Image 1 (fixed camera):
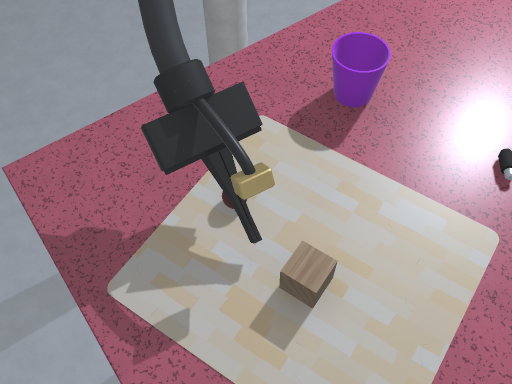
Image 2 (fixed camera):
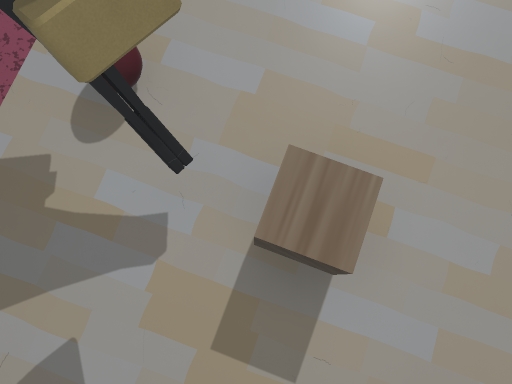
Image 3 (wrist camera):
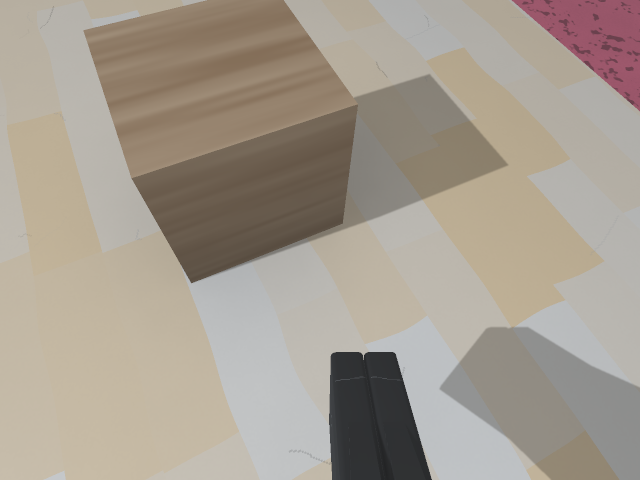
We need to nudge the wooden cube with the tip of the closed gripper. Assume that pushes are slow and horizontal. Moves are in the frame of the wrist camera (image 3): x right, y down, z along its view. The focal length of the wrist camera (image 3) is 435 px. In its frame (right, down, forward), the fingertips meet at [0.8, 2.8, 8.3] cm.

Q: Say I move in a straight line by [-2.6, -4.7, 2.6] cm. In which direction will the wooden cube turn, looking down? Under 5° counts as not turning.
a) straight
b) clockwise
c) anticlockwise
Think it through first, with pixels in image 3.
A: The push goes from [361, 387] to [247, 163].
In image 3, it goes mostly up.
The center of mass is at [230, 139]. Projected to the push's height, it's at [225, 120].
The push's line passes through the center of mass.
Pushing up, through the center of mass, slides it with almost no turn.
Answer: a
